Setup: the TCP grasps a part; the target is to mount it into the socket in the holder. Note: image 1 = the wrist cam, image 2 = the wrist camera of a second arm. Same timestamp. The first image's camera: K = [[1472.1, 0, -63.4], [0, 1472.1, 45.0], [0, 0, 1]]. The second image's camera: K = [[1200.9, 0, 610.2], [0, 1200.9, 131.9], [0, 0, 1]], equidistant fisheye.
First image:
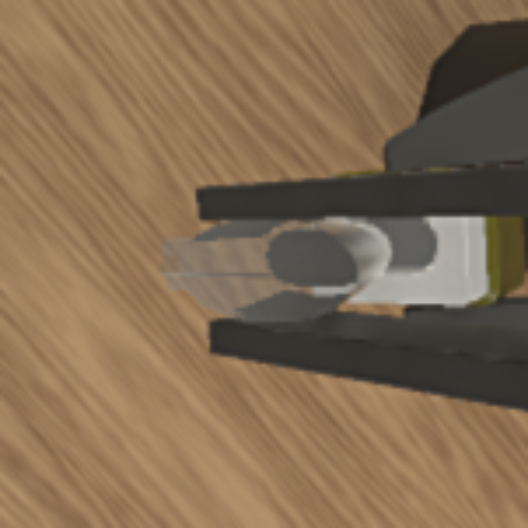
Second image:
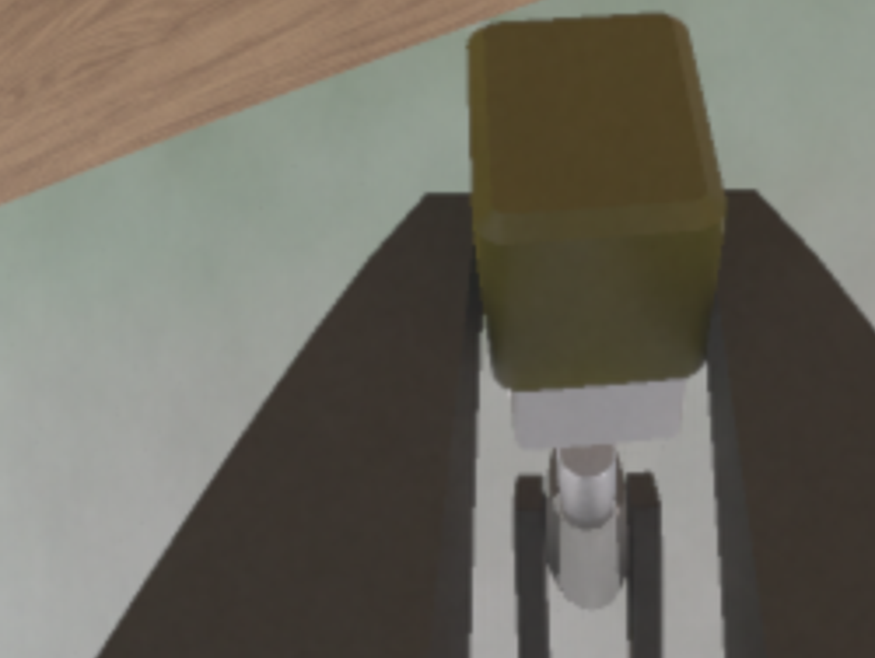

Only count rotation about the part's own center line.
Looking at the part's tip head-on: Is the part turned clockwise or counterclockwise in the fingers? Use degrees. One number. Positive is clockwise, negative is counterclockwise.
-4
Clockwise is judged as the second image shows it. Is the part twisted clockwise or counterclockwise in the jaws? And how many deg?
Counterclockwise, 4°
